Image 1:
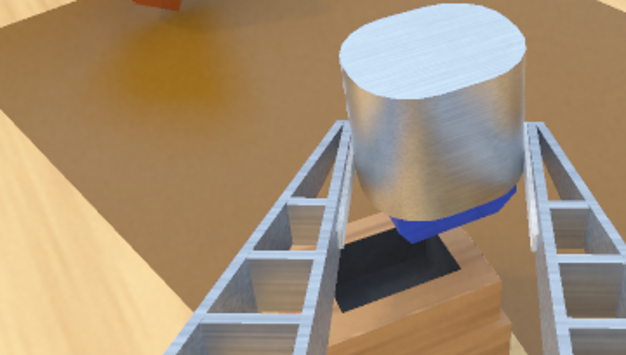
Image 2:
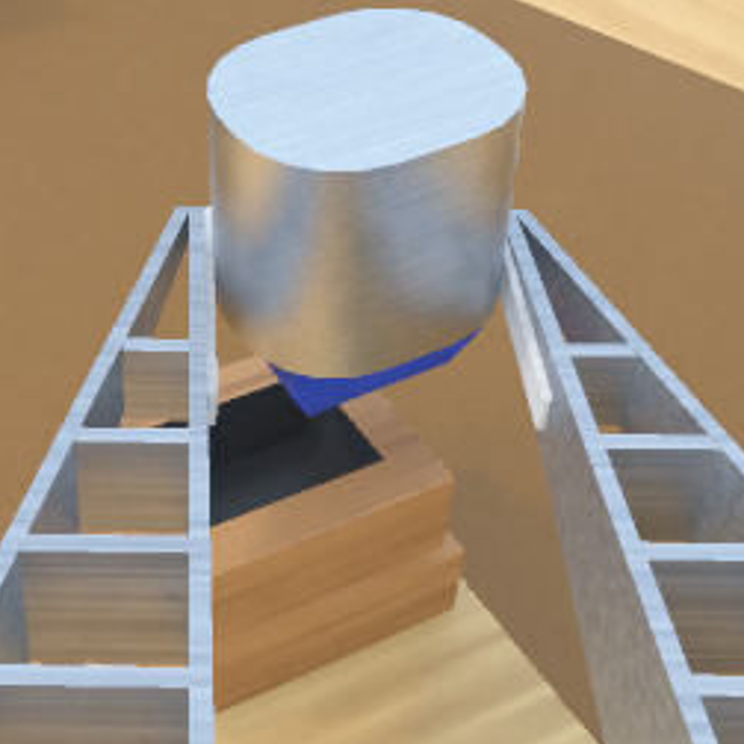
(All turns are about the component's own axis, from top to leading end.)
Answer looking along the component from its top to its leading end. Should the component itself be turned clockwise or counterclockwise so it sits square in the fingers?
clockwise

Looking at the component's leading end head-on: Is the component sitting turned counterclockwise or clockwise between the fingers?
clockwise

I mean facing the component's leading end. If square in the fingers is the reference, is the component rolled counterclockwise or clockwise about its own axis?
clockwise

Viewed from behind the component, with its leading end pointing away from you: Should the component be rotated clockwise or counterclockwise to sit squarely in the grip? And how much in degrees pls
25.5° clockwise
